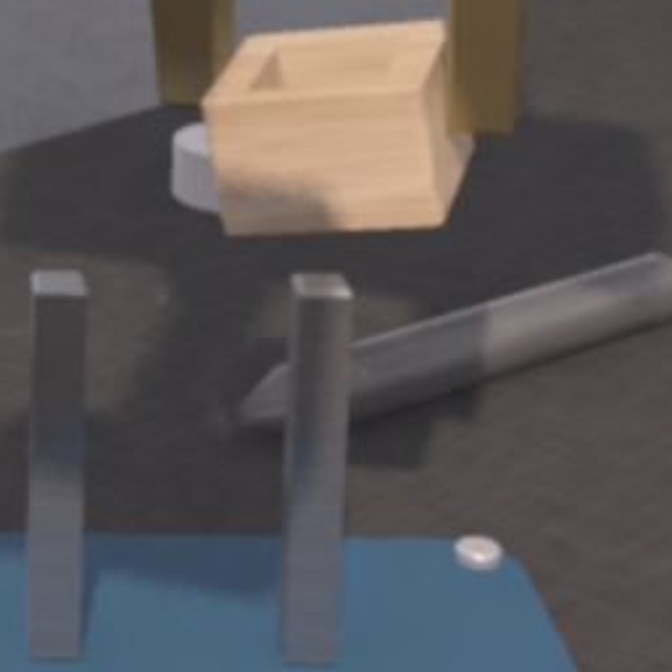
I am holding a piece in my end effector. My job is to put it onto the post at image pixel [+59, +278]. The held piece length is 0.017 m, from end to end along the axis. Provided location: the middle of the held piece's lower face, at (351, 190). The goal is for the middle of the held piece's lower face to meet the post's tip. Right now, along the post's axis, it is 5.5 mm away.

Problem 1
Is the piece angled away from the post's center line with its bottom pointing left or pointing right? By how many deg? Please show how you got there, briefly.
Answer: Bottom at (351, 190)
10 mm back along its center line: (338, 116)
If it were straight, that would be at (354, 115)
The difference has a component of 16.7 px left
At about 8.24 px/mm, that's 16.7 / 8.24 = 2.0 mm
Its rear end leans asin(2.0 / 10) = 12° that way, so its bottom points right
So: 12° right

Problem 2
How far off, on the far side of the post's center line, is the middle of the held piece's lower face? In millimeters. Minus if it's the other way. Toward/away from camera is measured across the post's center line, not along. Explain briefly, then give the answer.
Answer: Bottom at (351, 190), post at (59, 278)
Gap along the axis ≈ 5.5 mm
Pushed straight on, it lands at (349, 232)
Its miss has a component of 62.8 px to the far side
Scale that way ≈ 2.88 px/mm
Offset = 62.8 / 2.88 = 21.8 mm
So: 21.8

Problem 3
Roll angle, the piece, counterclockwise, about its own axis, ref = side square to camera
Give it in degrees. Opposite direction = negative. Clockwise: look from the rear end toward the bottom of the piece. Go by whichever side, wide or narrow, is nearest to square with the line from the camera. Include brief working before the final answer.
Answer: Across its bottom, its midline runs from (247, 196) to (459, 184)
Square to the camera, that would run from (244, 206) to (459, 175)
So it's rolled about 14° clockwise
So: -14

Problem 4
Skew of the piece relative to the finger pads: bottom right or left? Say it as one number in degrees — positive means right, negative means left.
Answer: 10

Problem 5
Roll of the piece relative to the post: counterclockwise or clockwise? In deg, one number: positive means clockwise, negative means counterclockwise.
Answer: 21

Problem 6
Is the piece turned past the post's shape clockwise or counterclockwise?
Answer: clockwise
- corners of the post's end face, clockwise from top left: (38, 271), (77, 271), (80, 286), (40, 285)
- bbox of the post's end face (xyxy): [38, 271, 80, 286]
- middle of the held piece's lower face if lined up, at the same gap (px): (59, 235)
